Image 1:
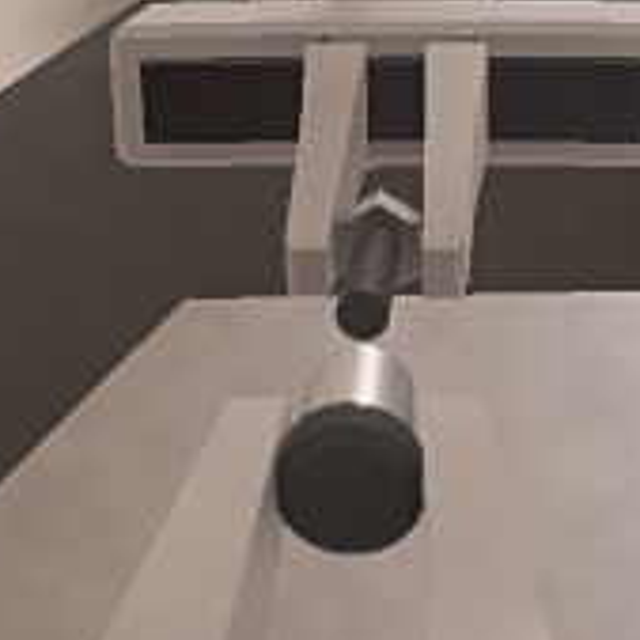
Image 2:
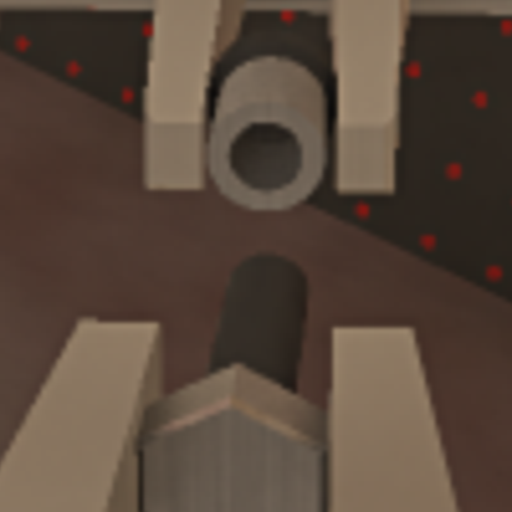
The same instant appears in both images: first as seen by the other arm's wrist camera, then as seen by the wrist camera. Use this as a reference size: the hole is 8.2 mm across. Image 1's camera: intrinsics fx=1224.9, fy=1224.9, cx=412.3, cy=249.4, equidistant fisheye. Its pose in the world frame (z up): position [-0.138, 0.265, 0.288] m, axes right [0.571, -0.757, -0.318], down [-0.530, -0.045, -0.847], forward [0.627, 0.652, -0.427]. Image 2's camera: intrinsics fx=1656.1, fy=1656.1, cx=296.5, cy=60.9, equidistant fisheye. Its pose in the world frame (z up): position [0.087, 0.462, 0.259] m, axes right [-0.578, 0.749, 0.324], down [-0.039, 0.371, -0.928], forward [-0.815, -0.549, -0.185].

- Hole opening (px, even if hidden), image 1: (361, 394)
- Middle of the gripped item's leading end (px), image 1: (362, 316)
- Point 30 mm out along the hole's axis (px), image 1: (372, 299)
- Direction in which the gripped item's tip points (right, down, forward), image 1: [-0.05, 0.33, -0.94]
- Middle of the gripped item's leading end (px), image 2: (268, 290)
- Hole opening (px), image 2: (265, 156)
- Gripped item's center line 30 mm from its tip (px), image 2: (237, 460)
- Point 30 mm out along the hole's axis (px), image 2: (251, 272)
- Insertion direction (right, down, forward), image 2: [0.03, -0.31, 0.95]
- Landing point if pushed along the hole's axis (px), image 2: (279, 175)
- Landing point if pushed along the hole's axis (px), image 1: (348, 411)
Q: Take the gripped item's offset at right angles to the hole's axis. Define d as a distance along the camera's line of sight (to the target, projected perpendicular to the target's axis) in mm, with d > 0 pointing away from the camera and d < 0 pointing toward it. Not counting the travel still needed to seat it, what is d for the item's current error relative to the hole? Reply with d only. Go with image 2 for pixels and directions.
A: 2.0
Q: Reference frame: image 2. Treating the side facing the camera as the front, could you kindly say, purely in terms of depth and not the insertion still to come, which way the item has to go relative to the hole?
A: Toward the front
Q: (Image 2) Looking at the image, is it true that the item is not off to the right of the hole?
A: No
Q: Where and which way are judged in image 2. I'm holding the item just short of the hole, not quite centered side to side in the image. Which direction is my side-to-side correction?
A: Leftward.
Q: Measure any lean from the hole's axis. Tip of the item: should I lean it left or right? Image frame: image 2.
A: Left.
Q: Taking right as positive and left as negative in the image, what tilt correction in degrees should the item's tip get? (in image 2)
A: -2.0°
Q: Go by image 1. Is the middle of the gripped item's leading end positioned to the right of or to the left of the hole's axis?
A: Left
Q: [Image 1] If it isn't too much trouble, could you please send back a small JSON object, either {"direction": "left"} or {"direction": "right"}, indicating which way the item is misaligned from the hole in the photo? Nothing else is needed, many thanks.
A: {"direction": "left"}
